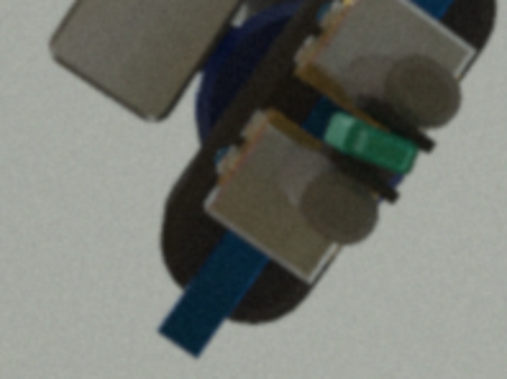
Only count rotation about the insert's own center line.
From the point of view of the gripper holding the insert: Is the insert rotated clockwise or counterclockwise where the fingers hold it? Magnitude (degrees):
clockwise, 14°
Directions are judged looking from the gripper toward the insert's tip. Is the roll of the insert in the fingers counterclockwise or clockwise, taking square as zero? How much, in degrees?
clockwise, 14°
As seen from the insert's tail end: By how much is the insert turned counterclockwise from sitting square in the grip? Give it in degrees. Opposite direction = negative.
-14
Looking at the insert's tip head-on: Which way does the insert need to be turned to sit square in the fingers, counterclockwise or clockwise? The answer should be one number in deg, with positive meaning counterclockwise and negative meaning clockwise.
-14
